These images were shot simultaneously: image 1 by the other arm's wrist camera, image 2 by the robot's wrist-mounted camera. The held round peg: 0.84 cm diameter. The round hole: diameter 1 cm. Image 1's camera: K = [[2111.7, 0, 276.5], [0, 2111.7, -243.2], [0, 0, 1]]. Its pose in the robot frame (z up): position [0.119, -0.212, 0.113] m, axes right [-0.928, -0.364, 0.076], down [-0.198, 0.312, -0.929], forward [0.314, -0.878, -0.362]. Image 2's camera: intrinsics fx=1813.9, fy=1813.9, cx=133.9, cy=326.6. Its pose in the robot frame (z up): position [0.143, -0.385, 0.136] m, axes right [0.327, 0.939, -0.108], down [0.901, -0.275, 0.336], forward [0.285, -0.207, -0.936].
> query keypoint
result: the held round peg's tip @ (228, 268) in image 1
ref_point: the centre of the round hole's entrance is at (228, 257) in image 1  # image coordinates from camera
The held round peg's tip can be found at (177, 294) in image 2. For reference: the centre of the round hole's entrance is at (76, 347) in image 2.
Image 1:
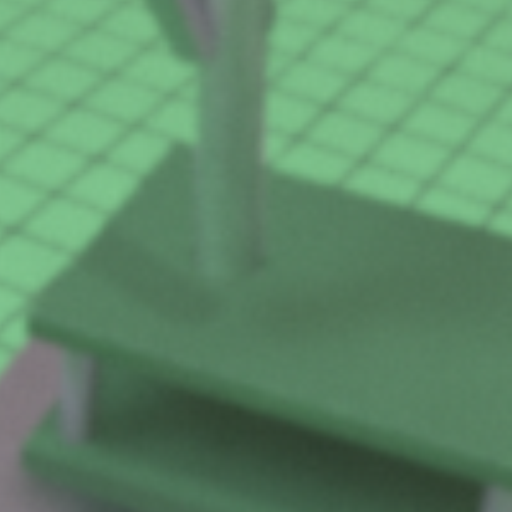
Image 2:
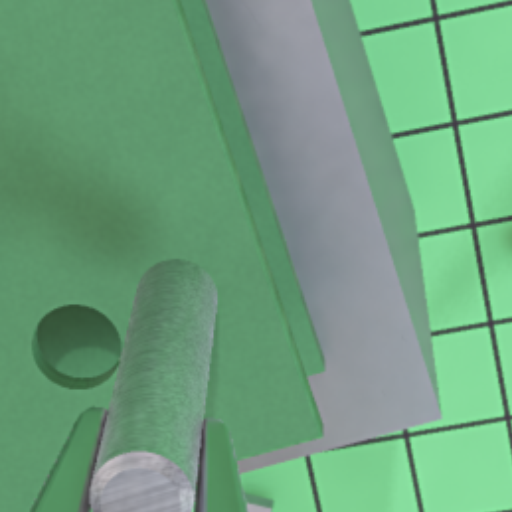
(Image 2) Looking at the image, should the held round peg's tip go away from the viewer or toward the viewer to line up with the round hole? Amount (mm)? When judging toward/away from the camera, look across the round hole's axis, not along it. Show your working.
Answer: Image 2: tip at (177, 294), round hole at (76, 347)
Image 1: tip at (228, 268), round hole at (228, 257)
Let g be the gap along the axis, d the offset away from image 2's camera, and s the offset to the right in image 2
s ≈ 8.3 mm
In image 2 it looks -8.9 mm out along the axis: 0.37 g + 0.93 d - 0.05 s = -8.9
In image 1 it looks -1.3 mm out along the axis: 0.82 g + 0.48 d - 0.31 s = -1.3
Solving: g = 9.0 mm, d = -12.7 mm
So: 12.7 mm away
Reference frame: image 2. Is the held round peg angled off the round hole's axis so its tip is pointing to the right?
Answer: No
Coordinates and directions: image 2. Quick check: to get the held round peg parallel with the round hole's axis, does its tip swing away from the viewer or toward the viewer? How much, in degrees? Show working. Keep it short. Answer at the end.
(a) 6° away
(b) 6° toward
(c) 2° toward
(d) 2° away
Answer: Tip at (177, 294)
30 mm back along its center line: (155, 418)
If it were straight, that would be at (147, 403)
The difference has a component of 11.8 px away from the viewer
At about 10.54 px/mm, that's 11.8 / 10.54 = 1.1 mm
Its back end leans asin(1.1 / 30) = 2° that way, so its tip points toward the viewer
So: d
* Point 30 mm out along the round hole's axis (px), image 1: (244, 56)
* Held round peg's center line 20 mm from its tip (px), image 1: (231, 126)
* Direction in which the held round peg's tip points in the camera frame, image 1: [-0.03, 0.94, 0.35]
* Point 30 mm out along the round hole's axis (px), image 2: (32, 457)
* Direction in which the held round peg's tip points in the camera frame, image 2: [0.09, -0.38, 0.92]
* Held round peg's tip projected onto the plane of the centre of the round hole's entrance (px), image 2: (184, 267)
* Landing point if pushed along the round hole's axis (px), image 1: (223, 328)
